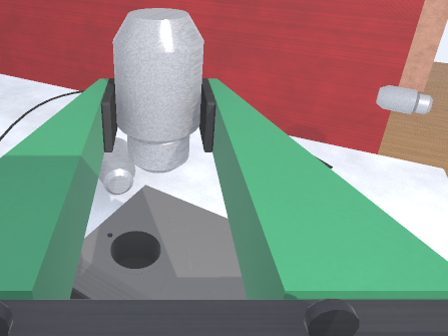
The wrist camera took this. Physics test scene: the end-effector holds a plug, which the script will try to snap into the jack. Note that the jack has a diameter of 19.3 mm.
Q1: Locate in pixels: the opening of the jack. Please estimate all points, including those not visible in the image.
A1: (135, 248)
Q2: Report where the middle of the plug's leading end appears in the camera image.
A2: (158, 161)
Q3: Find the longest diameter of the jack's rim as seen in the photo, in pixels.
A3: 51
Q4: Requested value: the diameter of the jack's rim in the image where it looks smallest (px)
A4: 38
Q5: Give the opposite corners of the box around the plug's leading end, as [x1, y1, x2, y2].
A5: [137, 150, 179, 173]
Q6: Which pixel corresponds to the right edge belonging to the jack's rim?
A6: (161, 249)
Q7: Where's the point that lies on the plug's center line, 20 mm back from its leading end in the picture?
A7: (158, 102)
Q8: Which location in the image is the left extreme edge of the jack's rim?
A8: (110, 248)
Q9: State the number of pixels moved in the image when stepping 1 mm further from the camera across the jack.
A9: 2.0
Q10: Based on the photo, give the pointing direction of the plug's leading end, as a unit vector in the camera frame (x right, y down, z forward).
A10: [0.00, 0.91, 0.41]
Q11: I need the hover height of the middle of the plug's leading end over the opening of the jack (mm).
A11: 45.0
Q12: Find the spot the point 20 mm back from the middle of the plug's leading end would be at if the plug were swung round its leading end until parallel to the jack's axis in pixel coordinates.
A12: (160, 101)
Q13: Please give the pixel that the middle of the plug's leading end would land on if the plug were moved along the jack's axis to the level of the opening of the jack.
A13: (153, 269)
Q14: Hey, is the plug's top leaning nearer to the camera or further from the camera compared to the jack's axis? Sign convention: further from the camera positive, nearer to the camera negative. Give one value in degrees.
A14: -1
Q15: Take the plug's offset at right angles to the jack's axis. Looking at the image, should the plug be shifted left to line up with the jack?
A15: Yes
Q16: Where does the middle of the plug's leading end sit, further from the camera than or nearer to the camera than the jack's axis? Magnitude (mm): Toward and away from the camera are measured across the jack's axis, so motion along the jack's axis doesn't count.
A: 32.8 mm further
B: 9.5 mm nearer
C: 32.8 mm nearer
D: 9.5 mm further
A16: B
